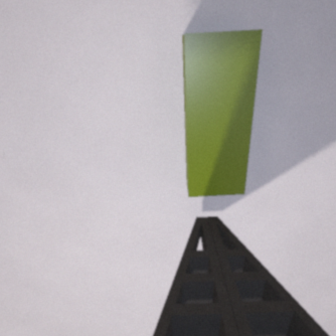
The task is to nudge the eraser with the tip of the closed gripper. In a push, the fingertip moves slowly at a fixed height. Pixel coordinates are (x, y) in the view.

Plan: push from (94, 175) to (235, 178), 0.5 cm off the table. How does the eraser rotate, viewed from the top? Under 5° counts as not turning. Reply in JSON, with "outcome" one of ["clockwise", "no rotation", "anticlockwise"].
{"outcome": "anticlockwise"}

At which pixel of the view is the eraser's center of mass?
(216, 122)
